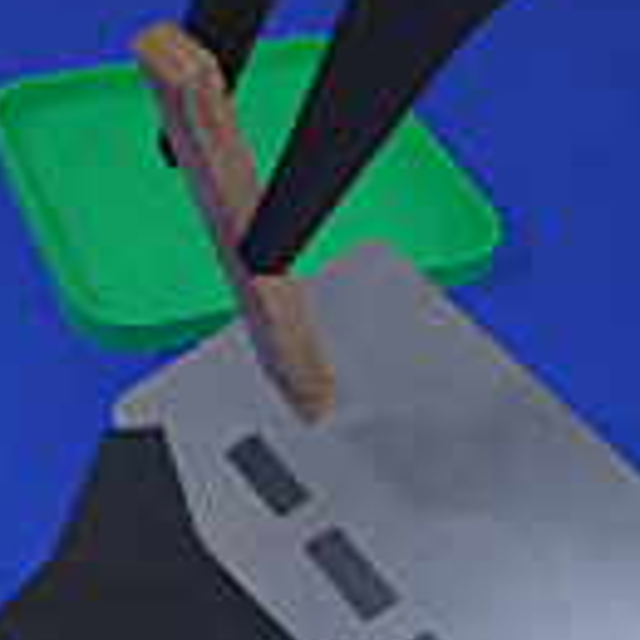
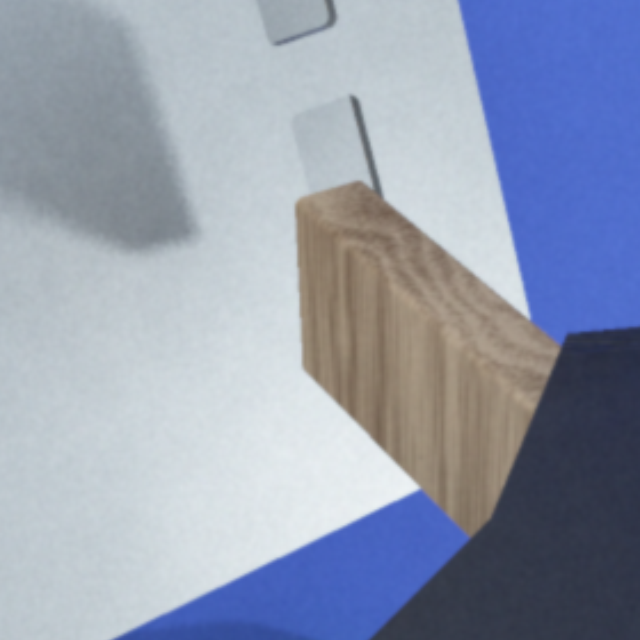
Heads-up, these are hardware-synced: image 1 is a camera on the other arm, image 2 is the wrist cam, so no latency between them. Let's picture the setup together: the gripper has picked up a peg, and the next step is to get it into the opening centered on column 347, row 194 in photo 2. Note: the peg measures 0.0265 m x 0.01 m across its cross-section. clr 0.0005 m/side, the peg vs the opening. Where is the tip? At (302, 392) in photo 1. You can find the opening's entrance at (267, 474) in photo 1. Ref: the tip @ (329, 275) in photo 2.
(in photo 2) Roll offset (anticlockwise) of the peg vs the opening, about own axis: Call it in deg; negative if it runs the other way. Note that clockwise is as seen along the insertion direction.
-6.0

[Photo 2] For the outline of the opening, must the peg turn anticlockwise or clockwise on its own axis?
anticlockwise

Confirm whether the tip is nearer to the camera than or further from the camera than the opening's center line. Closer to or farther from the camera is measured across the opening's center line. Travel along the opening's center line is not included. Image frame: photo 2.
nearer

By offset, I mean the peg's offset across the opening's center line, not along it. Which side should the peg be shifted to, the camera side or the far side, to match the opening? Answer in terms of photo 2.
The far side, 11.1 mm.

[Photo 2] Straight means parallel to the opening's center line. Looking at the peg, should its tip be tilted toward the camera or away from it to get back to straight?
away

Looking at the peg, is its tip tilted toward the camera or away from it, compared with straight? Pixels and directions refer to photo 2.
toward

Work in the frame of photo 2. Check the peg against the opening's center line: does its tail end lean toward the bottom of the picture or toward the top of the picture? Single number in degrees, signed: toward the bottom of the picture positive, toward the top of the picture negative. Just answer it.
11.3

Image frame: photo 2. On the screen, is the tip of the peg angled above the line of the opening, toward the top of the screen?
Yes

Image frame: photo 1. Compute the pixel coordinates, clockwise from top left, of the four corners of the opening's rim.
(222, 451), (255, 430), (313, 497), (279, 520)

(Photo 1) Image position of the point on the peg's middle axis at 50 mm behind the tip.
(244, 241)

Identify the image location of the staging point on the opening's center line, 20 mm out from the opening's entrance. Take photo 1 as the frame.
(256, 436)

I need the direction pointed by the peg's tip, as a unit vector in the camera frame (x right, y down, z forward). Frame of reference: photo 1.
[0.38, 0.67, 0.64]

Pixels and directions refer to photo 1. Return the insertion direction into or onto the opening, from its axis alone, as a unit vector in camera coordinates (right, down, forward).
[0.24, 0.51, 0.82]

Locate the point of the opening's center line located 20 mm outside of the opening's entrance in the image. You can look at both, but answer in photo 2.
(413, 221)

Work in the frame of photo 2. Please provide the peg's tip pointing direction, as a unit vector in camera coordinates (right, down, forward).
[-0.58, -0.48, 0.66]

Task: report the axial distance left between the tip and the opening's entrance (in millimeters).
24.9 mm

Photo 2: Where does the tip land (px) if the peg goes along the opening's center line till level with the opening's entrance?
(251, 236)

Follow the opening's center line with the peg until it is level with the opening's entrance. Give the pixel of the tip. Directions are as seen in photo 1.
(312, 441)
